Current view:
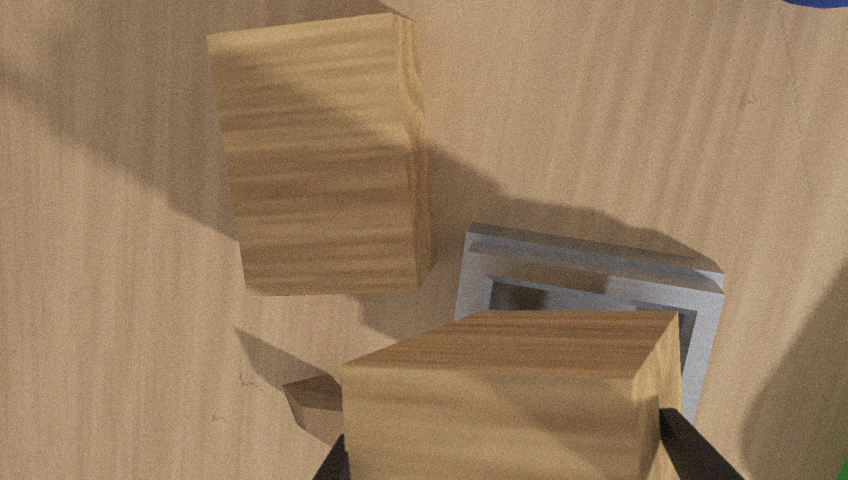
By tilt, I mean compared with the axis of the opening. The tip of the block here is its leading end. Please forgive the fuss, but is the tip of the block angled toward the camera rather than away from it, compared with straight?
No
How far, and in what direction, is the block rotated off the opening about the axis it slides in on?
13.9 degrees counterclockwise
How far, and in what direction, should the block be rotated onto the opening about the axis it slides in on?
13.9 degrees clockwise
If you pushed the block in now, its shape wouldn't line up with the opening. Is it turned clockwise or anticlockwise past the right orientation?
It's turned anticlockwise past it.
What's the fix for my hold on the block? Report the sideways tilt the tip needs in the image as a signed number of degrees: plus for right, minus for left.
-13.3°
